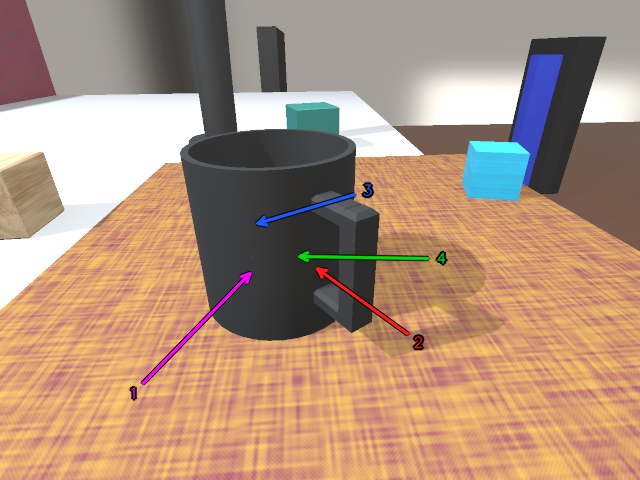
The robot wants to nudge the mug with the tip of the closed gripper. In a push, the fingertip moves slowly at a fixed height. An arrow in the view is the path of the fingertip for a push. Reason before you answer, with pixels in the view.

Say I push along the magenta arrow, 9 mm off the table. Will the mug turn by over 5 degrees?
Center of mass: (282, 241)
Path: (143, 383) to (249, 273)
Looking along the push, its line passes 24 mm left of the center of mass.
Pushing on the left turns it clockwise.
Answer: Yes.
